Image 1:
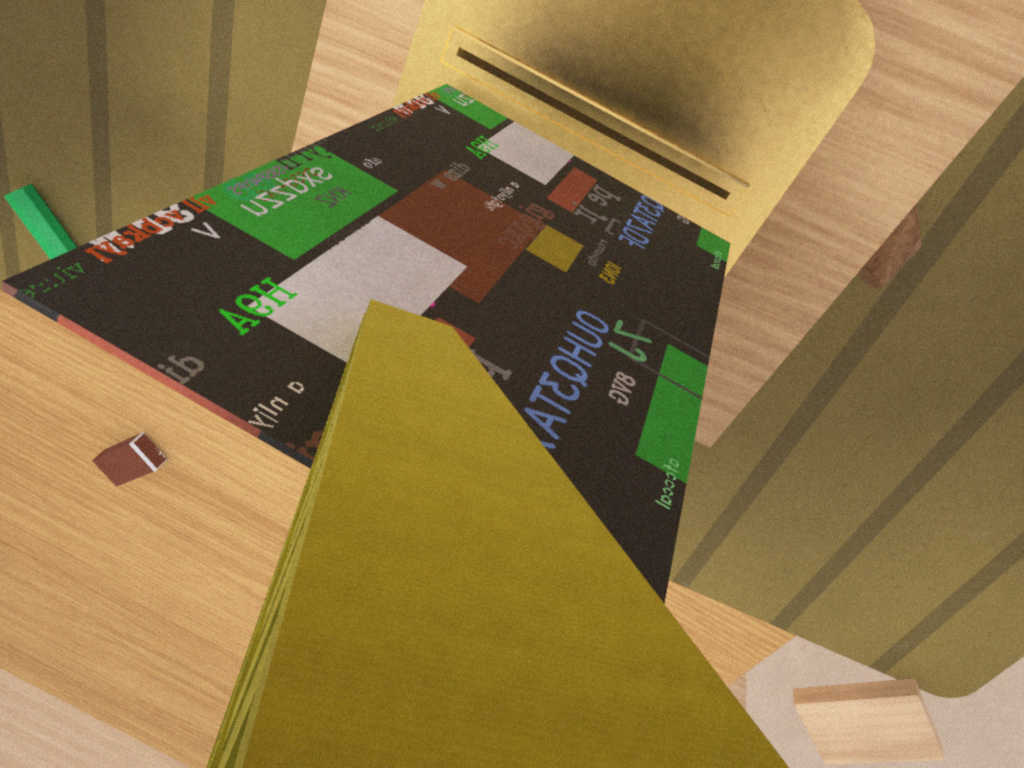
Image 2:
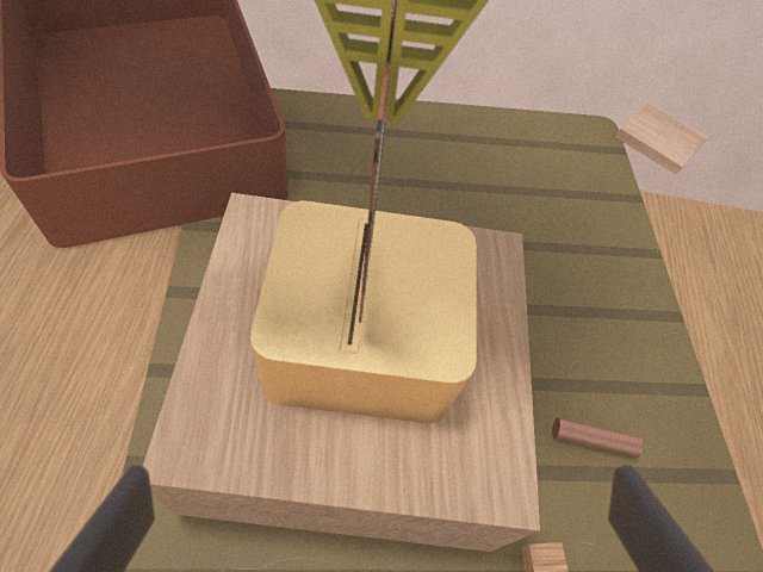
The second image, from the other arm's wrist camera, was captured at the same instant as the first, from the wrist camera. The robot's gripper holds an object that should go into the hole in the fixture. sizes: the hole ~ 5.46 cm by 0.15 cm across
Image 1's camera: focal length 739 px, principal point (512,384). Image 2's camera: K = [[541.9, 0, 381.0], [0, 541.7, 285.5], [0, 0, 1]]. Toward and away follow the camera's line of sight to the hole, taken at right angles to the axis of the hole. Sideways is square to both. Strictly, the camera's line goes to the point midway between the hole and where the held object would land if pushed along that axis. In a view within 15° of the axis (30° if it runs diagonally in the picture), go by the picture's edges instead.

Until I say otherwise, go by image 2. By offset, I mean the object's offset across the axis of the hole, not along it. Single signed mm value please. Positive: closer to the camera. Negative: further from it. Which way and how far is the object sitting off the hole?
-2.5
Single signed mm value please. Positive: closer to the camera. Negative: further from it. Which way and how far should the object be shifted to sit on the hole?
2.5
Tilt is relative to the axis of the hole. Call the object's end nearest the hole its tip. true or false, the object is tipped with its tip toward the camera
false
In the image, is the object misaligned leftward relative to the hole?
No
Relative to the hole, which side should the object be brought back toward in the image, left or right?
Left
